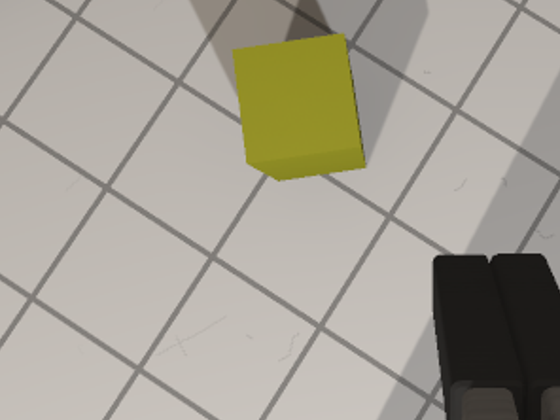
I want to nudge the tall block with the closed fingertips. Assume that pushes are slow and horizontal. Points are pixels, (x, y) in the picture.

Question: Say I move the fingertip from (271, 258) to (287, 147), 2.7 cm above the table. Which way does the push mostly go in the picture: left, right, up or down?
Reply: up

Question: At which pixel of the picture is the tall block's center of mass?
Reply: (307, 116)

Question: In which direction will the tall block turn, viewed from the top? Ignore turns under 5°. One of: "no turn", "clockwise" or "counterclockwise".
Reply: clockwise
